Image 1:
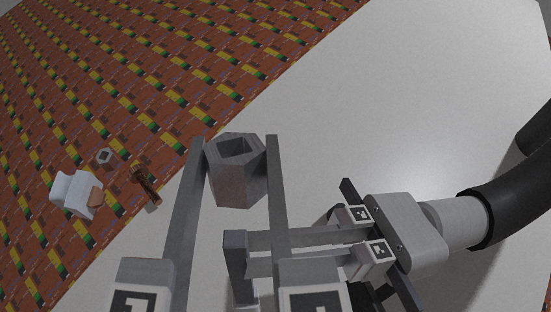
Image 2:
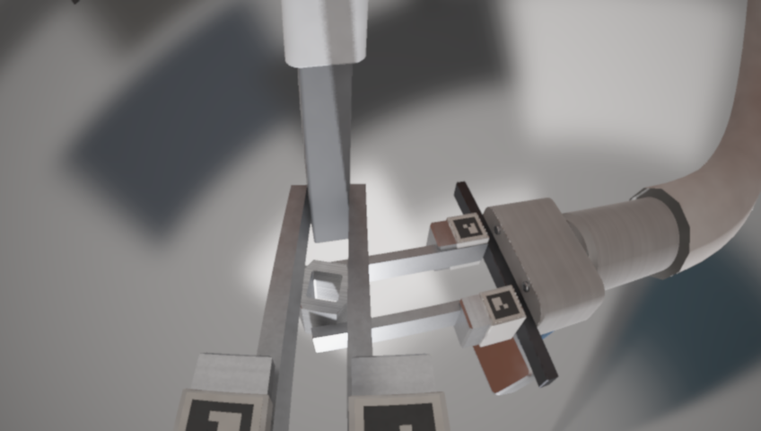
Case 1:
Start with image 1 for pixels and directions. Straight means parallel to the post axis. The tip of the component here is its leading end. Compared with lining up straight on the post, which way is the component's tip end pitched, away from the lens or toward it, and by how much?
Toward the lens, 1.7°

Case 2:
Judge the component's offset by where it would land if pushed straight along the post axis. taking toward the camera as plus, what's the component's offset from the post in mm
-3 mm

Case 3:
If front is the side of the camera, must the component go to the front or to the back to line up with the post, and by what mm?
To the front, 3 mm.

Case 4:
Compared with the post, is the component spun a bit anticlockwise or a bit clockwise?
anticlockwise

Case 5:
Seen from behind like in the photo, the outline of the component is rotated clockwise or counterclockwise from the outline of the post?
counterclockwise

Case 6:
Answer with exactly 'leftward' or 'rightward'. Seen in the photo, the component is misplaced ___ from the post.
rightward

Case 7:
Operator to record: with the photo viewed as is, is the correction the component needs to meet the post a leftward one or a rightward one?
Leftward
